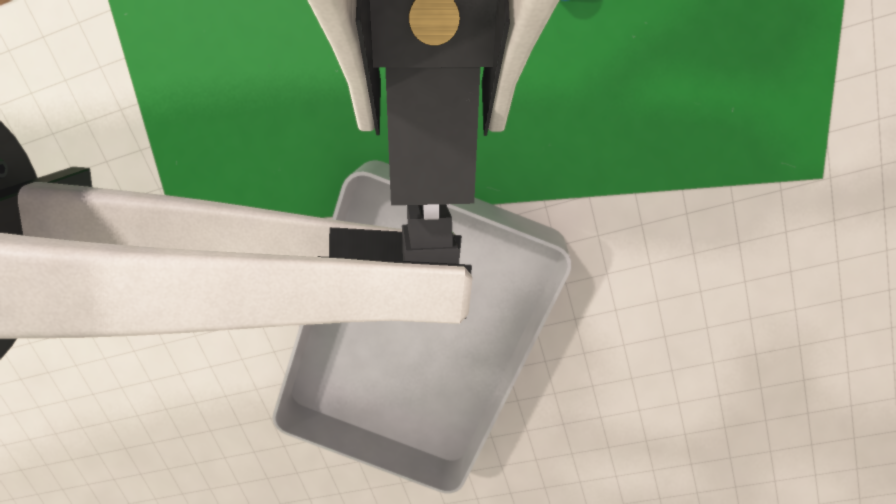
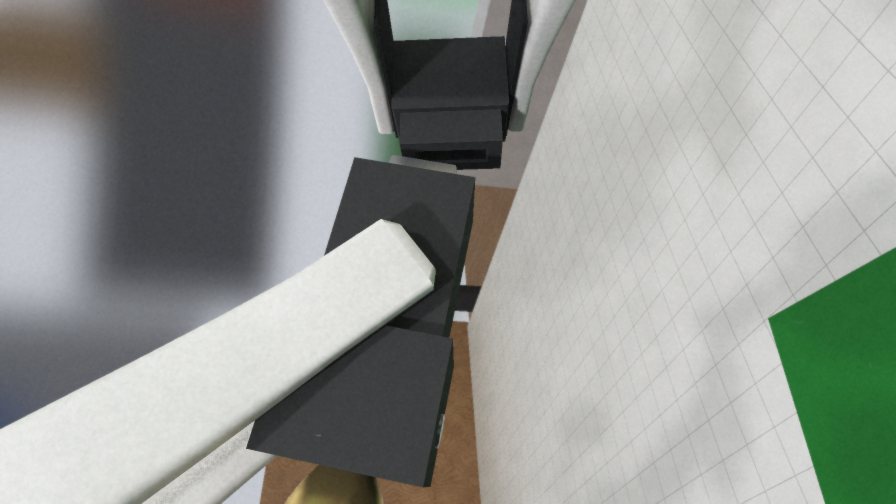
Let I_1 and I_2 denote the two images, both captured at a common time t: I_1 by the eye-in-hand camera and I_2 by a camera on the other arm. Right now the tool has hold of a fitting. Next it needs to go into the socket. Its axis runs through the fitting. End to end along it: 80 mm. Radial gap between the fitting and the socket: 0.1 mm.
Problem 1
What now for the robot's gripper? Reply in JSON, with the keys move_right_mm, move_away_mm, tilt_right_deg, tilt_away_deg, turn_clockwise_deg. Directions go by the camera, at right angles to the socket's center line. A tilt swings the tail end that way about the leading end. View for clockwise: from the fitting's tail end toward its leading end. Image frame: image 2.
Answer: {"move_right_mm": 5.3, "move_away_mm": -0.4, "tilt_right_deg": 12, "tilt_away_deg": -1, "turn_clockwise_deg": -1}
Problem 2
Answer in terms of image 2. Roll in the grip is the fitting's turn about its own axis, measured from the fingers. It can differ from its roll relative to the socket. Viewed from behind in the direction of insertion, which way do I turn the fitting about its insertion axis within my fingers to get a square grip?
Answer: Clockwise
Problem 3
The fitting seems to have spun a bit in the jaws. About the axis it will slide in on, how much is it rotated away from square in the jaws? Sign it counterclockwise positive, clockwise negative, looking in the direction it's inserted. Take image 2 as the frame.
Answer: 3°
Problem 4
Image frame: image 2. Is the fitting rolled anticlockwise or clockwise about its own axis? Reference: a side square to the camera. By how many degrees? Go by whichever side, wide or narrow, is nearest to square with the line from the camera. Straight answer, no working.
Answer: 11° anticlockwise
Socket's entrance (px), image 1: [427, 207]
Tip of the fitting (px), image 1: [429, 207]
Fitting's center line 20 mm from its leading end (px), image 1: [429, 125]
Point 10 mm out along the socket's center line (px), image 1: [427, 167]
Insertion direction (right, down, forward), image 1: [0.01, 0.94, 0.33]
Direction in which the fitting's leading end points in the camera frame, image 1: [-0.02, 0.85, 0.52]
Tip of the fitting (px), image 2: [424, 164]
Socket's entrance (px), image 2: [451, 156]
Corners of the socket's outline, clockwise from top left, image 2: [417, 152], [486, 150], [485, 160], [418, 163]
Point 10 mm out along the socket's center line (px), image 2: [452, 202]
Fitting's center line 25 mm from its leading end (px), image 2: [394, 284]
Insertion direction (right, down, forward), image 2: [-0.01, -0.92, 0.39]
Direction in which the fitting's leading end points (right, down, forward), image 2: [0.20, -0.91, 0.37]
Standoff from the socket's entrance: 0.14 cm
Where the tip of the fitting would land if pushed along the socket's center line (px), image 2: [424, 158]
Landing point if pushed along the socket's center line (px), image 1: [430, 213]
